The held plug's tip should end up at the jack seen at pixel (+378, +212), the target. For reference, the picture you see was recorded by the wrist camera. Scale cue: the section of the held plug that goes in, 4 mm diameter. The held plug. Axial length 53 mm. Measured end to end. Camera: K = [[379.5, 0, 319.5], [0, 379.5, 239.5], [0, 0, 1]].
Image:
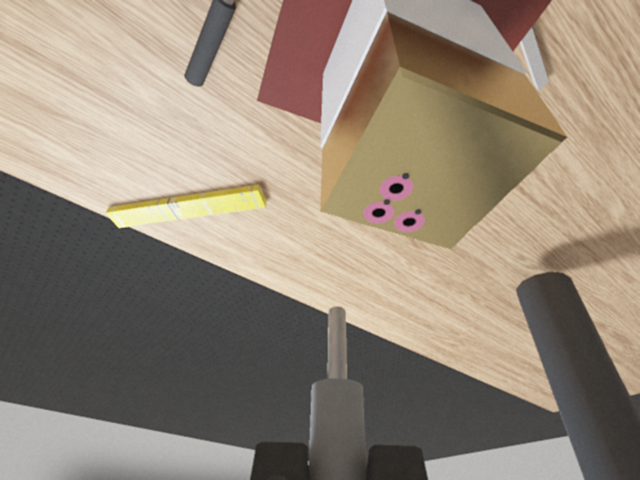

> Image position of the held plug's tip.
(337, 308)
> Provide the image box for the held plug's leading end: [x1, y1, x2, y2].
[331, 305, 343, 311]
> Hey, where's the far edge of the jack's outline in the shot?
(378, 217)
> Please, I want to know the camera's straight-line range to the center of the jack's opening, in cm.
11.5 cm
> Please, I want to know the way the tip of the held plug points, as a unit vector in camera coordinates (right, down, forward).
[0.03, -0.77, 0.64]
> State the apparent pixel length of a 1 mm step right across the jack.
3.4
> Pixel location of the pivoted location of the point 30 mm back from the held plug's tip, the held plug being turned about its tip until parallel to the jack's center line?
(337, 454)
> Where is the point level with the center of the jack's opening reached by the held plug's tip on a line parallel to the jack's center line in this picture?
(336, 203)
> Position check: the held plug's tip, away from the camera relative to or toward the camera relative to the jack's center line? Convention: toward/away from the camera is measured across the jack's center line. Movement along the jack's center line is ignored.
Toward
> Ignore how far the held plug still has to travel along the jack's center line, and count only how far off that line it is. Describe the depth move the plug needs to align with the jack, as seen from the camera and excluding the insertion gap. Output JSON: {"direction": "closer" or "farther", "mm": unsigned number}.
{"direction": "farther", "mm": 5.0}
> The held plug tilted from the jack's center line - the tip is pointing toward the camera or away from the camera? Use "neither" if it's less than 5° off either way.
neither
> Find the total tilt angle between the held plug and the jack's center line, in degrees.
1°
